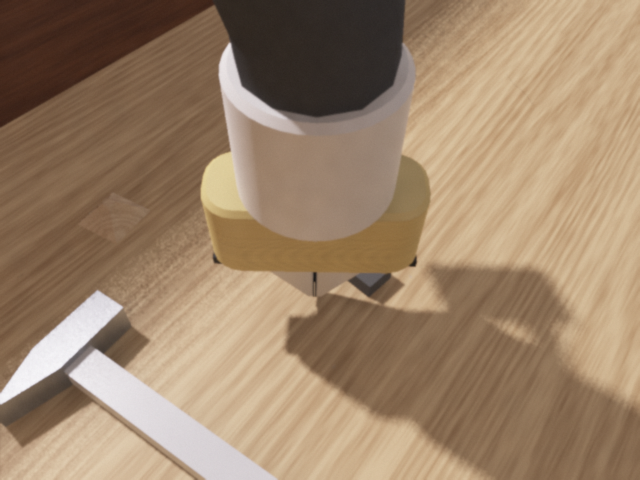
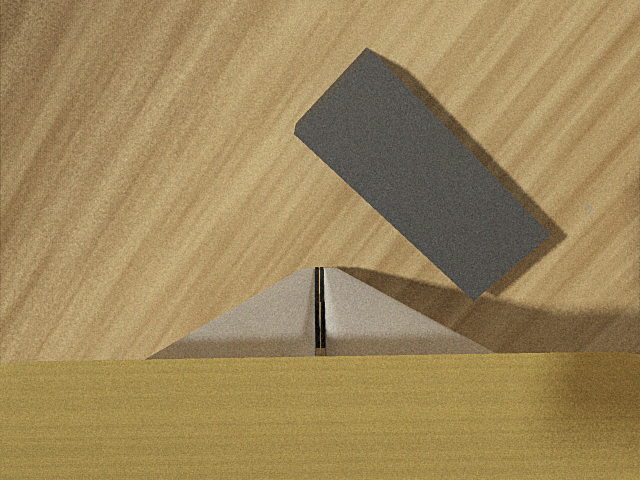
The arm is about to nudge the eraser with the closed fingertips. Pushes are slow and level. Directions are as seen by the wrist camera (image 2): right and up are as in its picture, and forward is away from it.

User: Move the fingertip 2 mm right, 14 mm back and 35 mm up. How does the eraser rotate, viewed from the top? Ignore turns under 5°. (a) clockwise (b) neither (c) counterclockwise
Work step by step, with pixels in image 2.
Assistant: The push goes from (319, 287) to (330, 123).
In image 2, it goes mostly up.
The center of mass is at (421, 178).
The push's line passes left of the center of mass.
Pushing up, left of the center of mass, turns it clockwise.
Answer: a

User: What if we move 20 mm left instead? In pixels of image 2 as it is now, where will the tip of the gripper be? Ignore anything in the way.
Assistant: (232, 287)

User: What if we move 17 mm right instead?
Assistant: (393, 287)
